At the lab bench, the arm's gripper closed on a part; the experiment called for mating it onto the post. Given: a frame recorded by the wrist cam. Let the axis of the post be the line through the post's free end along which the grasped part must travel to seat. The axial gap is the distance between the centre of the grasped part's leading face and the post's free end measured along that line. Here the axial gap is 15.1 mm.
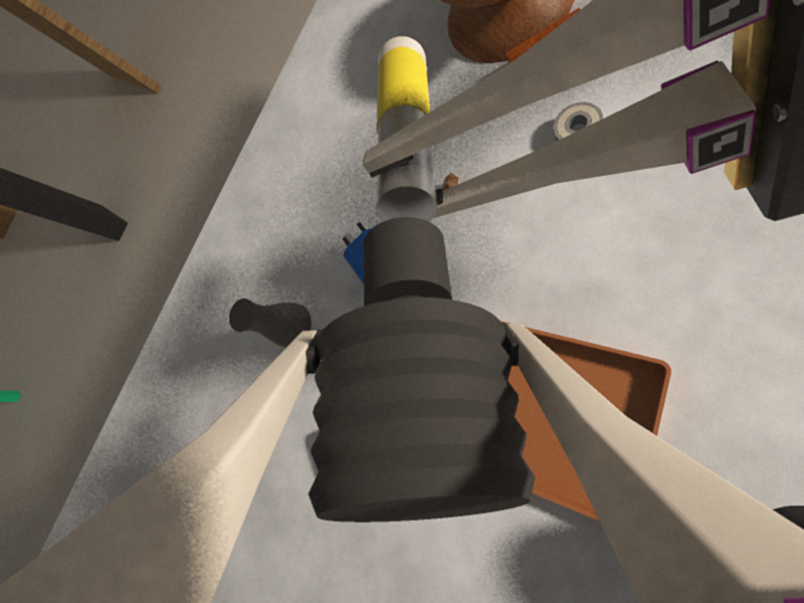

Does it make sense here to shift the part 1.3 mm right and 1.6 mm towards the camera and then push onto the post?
Not yet. Swing the part's rear end 2.2° left and 2.2° towards the camera, pivoting on its leading end. Then make that move, and slide it straight on.
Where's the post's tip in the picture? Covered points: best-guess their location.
(406,209)
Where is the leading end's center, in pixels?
(403,244)
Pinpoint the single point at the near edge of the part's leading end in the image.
(402,216)
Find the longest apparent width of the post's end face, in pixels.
61 px
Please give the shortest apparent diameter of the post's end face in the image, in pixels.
44 px
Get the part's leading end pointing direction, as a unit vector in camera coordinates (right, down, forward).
[-0.06, -0.85, 0.53]
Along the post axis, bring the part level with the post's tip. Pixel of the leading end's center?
(403,213)
